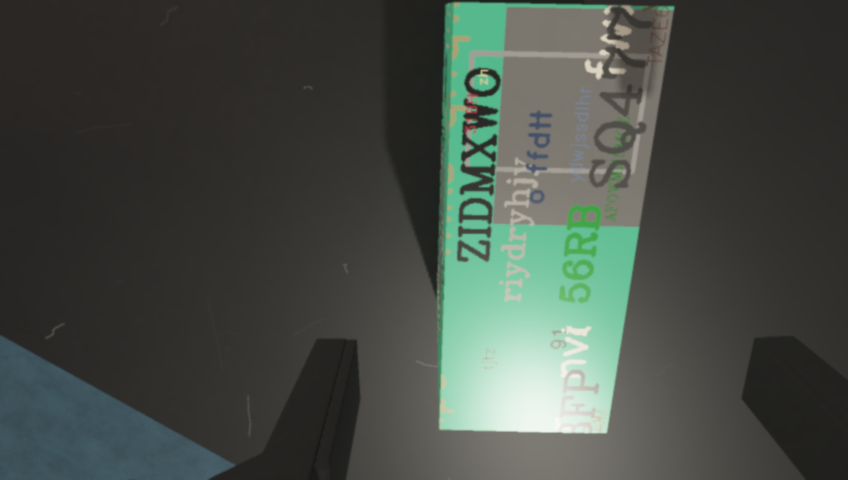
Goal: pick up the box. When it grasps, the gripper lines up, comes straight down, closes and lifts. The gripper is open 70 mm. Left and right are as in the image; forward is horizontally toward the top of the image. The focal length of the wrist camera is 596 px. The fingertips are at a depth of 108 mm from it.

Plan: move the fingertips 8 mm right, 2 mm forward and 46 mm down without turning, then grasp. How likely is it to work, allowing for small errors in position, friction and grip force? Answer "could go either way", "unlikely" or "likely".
unlikely

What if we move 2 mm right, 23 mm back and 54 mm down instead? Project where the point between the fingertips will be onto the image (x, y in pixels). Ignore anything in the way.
[517, 331]

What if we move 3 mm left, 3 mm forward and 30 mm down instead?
[513, 282]
